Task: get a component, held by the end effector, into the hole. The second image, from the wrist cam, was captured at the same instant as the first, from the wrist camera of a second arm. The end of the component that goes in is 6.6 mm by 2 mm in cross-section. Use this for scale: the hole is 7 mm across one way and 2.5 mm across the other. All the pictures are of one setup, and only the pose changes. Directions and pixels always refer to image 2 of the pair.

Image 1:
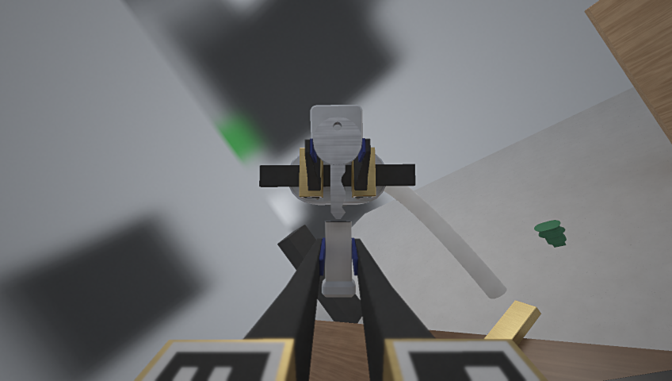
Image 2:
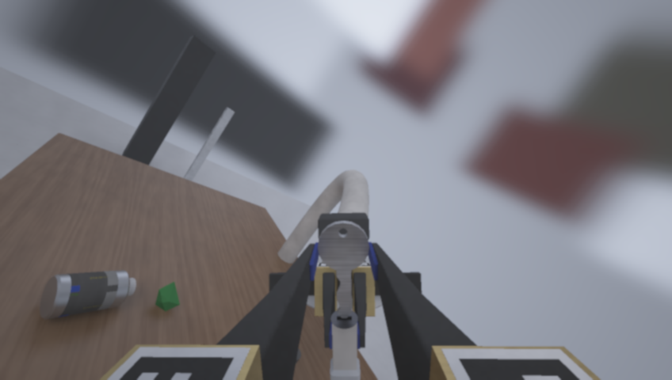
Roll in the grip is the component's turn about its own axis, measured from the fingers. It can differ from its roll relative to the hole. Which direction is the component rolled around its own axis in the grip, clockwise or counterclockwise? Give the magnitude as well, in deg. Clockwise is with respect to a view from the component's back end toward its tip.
0 degrees

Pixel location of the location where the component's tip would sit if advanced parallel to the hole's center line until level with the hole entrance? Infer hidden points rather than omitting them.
[344, 318]

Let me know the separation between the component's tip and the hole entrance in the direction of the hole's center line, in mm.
0.8 mm

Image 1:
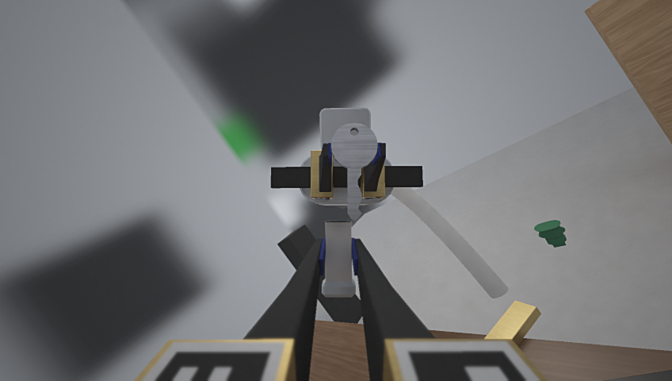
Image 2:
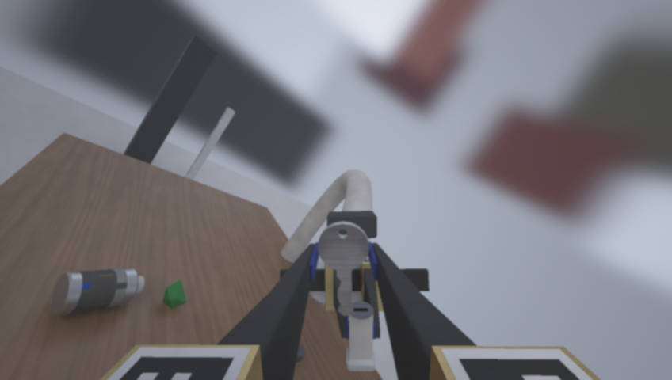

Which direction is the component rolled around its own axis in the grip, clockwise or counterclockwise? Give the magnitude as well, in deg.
clockwise, 1 degree

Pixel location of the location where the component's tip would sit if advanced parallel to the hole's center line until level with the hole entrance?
[345, 314]

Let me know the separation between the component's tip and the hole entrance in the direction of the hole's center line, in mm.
0.2 mm

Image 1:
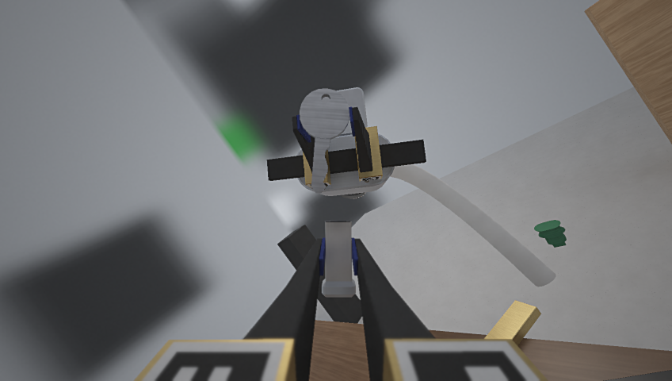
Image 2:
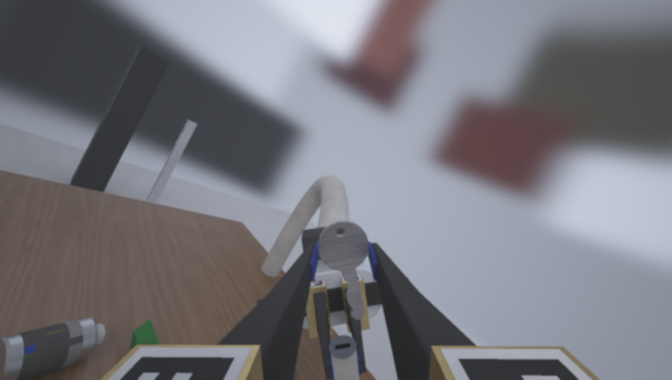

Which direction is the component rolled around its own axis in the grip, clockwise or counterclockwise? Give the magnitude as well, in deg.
counterclockwise, 6 degrees

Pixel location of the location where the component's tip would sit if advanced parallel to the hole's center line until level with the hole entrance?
[361, 341]

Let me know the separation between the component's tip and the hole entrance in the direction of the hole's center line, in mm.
12.3 mm

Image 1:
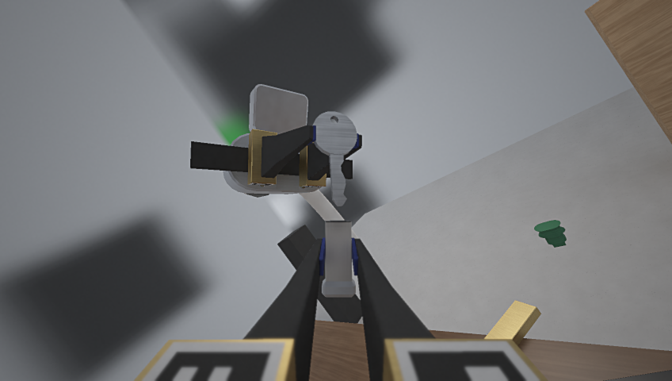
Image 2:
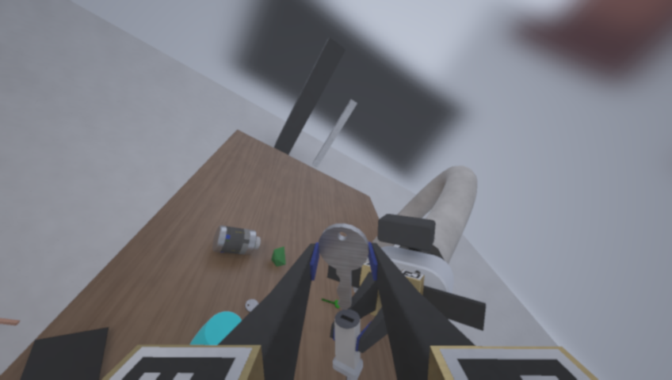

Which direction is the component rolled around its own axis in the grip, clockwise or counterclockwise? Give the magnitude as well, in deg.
clockwise, 13 degrees

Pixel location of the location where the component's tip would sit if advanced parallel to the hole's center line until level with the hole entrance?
[344, 319]

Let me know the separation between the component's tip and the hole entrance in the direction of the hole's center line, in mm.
6.7 mm

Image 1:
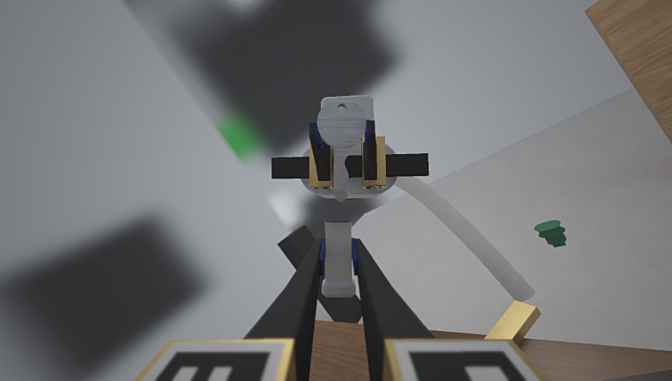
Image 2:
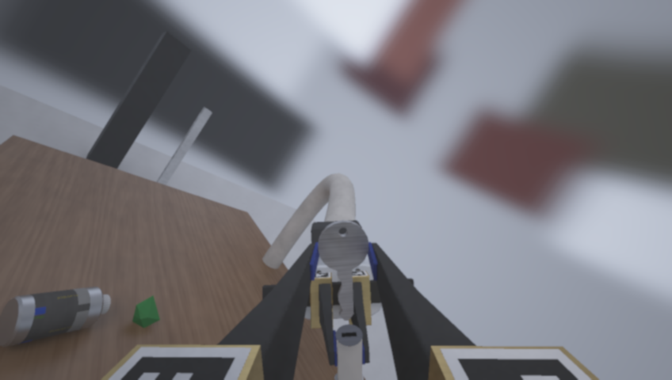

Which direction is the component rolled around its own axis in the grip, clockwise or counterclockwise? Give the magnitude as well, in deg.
counterclockwise, 8 degrees

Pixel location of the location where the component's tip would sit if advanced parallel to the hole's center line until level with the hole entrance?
[346, 335]

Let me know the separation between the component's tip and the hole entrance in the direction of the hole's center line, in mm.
8.5 mm

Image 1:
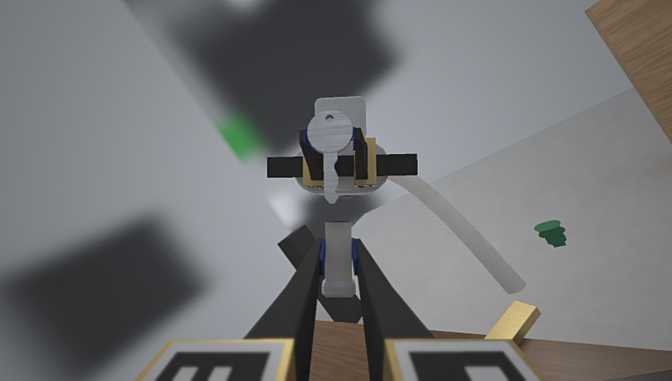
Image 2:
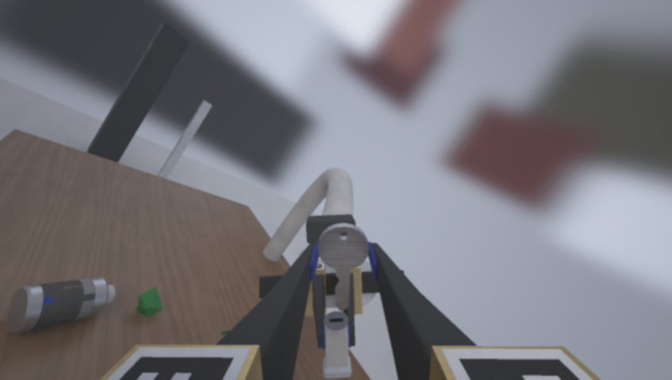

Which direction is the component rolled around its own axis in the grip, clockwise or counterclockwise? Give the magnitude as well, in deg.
0 degrees

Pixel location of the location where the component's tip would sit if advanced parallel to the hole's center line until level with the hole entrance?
[341, 322]

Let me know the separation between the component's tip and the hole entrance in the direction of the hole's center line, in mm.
7.8 mm
